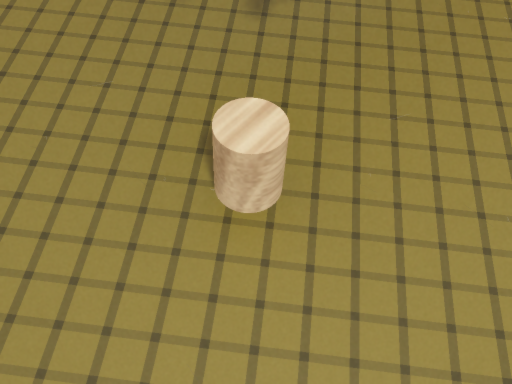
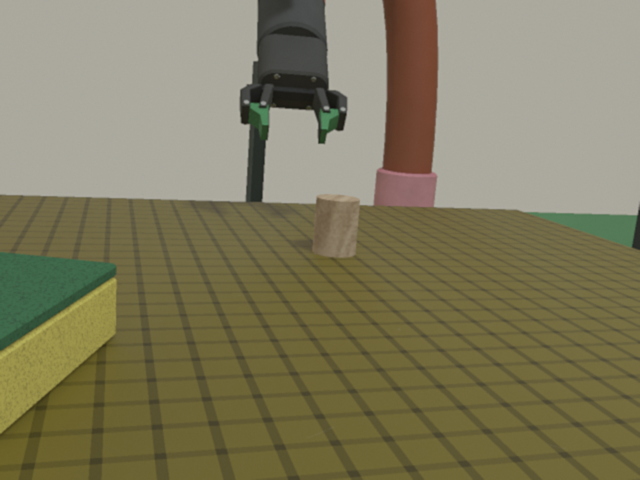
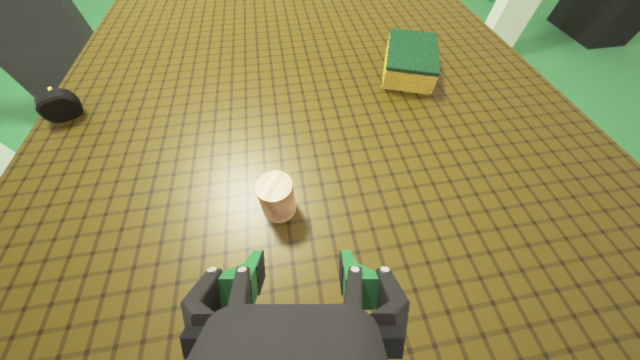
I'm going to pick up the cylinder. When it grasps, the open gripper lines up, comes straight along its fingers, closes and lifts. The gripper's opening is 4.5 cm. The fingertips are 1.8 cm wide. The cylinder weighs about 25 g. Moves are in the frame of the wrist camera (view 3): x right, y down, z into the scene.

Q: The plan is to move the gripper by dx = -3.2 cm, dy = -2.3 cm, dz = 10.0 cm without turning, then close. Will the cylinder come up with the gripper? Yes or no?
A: Yes
